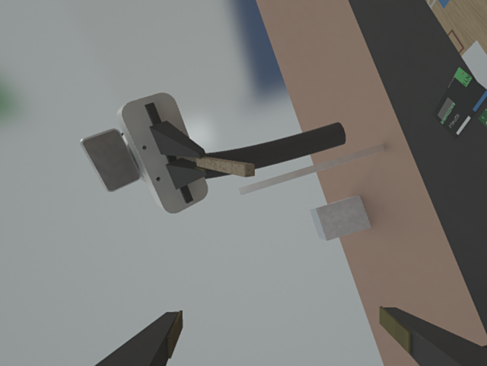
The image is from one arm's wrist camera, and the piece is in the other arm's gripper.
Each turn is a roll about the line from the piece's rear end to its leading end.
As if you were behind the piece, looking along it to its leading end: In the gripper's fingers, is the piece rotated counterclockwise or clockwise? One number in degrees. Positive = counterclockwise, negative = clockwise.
+18
